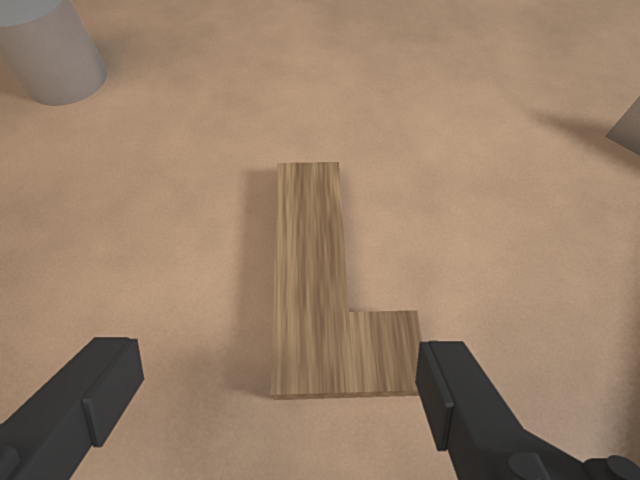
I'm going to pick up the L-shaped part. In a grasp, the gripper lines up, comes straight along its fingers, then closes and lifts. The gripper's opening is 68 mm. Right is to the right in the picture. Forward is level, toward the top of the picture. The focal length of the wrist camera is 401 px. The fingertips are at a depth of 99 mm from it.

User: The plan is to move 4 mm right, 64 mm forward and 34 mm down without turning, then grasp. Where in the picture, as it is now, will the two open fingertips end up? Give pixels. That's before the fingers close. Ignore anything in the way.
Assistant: (218, 218) and (388, 220)

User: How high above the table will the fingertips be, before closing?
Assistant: 10 mm

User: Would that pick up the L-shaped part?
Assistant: Yes.

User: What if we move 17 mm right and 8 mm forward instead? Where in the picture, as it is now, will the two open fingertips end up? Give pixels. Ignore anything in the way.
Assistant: (214, 327) and (479, 330)
